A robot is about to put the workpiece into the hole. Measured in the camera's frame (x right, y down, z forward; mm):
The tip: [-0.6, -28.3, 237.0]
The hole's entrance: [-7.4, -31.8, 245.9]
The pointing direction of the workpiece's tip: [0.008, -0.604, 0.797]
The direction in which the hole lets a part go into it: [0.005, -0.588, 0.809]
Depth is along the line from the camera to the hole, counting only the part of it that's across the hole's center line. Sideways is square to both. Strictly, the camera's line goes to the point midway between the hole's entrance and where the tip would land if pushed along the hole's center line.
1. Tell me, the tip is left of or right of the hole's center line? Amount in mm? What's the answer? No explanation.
Right, 6.7 mm
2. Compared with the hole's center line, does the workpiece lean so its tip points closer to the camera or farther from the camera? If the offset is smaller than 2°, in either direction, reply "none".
none
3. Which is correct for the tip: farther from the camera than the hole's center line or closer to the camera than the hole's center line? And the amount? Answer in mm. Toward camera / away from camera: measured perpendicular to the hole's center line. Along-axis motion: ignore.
Closer, 2.7 mm
